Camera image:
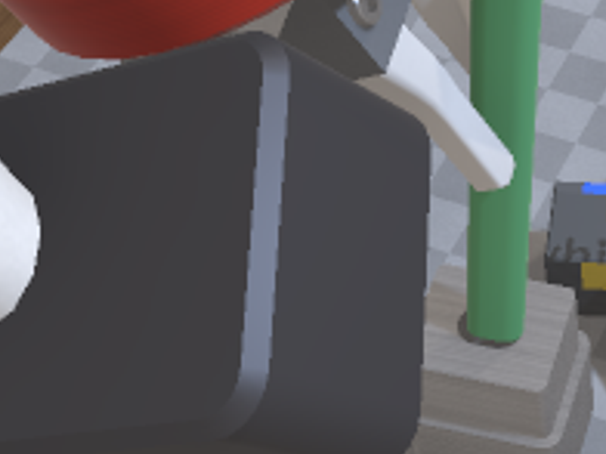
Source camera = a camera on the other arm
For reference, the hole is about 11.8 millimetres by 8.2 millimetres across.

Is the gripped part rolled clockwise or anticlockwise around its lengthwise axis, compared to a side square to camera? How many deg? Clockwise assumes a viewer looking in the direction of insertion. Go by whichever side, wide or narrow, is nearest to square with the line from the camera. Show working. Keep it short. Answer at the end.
Across its tip, its midline runs from (469, 323) to (520, 332)
Square to the camera, that would run from (469, 327) to (521, 328)
So it's rolled about 12° clockwise
Answer: clockwise, 12°
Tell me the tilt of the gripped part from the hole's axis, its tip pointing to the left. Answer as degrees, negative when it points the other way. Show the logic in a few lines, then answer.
Tip at (495, 328)
50 mm back along its center line: (502, 106)
If it were straight, that would be at (465, 144)
The difference has a component of 43.4 px to the right
At about 6.6 px/mm, that's 43.4 / 6.6 = 6.6 mm
Its upper end leans asin(6.6 / 50) = 8° that way, so its tip points to the left
Answer: +8
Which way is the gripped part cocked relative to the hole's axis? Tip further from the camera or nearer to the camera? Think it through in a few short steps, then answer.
If it were straight, the gripped part would be seen about 34° from end-on
It's seen about 43° from end-on
Its upper end leans 43 - 34 = 9° further from the camera, so its tip points nearer to the camera
Answer: nearer
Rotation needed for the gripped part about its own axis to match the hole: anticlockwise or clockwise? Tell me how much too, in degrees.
clockwise, 4°
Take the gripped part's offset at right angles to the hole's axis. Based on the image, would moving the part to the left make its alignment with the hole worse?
No
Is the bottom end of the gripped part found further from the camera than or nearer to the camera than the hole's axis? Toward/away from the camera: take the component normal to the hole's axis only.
nearer
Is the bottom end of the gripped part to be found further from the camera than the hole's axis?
no
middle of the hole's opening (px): (490, 326)
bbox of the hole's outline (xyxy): [457, 305, 522, 347]
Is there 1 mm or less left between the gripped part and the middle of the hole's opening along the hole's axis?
yes
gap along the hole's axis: 0.9 mm
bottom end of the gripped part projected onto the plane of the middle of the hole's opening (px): (495, 330)
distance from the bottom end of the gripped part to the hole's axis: 1.5 mm
